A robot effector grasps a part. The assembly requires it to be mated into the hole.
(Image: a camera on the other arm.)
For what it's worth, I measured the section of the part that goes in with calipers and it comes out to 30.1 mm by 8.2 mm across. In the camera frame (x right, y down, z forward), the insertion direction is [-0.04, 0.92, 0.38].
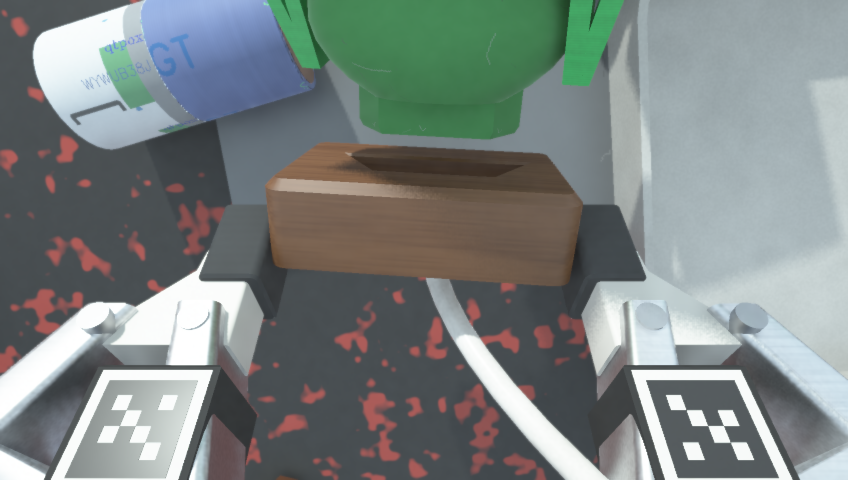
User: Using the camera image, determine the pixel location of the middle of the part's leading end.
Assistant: [436, 132]
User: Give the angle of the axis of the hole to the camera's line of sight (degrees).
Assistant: 76°
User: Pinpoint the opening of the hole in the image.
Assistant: [435, 165]
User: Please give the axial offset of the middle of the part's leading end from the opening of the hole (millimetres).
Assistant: 6.8 mm
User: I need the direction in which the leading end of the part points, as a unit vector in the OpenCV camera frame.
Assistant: [-0.04, 0.92, 0.38]
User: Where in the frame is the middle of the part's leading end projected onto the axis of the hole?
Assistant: [436, 129]
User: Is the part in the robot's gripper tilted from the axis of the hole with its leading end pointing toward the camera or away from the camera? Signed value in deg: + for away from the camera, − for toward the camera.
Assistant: 0
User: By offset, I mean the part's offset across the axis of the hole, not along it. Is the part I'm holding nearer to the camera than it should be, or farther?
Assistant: It's nearer than it should be.
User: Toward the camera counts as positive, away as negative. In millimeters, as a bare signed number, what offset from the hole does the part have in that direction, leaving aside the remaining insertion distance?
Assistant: 3.2
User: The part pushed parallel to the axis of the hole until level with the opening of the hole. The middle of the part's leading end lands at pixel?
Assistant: [434, 169]
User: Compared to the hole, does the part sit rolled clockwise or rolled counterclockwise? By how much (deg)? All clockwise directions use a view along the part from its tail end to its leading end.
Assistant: clockwise, 1°
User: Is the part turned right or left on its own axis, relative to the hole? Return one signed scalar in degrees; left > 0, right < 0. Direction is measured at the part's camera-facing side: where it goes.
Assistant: 1
